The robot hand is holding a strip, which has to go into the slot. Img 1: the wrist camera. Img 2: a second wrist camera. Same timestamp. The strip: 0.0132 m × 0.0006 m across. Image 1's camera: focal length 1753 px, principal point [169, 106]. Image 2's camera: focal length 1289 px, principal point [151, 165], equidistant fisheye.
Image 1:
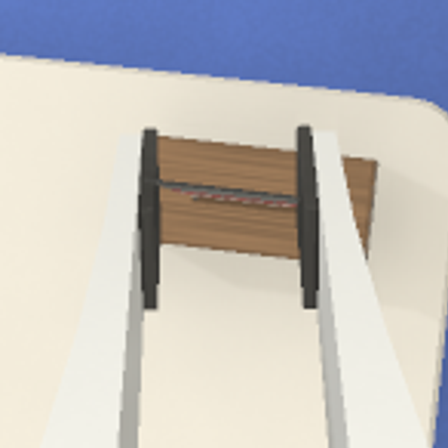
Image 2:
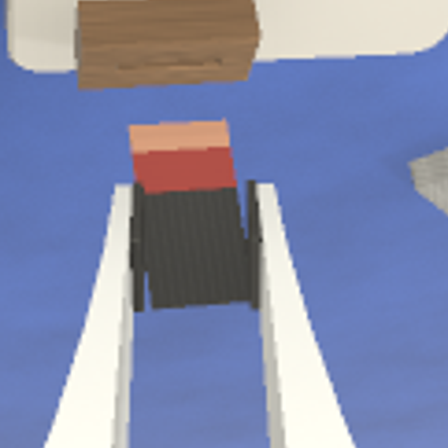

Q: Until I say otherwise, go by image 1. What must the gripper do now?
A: It's lined up and straight, so push it straight in.
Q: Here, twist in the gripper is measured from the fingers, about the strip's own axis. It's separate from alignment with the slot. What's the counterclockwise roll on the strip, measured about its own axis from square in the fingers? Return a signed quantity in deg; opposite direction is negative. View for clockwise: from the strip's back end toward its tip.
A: -8
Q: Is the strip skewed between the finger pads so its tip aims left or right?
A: Right
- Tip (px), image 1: [248, 199]
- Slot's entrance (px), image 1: [258, 200]
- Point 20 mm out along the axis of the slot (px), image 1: [237, 193]
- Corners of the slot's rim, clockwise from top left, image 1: [194, 185], [324, 201], [322, 215], [192, 200]
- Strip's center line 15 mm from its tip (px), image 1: [232, 193]
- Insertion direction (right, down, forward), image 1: [0.15, 0.08, 0.98]
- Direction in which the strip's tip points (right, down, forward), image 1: [0.15, 0.09, 0.98]
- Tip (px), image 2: [177, 123]
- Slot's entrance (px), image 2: [168, 66]
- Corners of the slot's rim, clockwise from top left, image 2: [117, 65], [220, 60], [218, 66], [116, 71]
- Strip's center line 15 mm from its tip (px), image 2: [192, 226]
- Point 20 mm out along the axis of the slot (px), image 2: [188, 197]
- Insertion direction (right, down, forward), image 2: [-0.12, -0.89, 0.43]
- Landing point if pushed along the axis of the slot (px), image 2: [168, 65]
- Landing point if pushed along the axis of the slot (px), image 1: [257, 202]
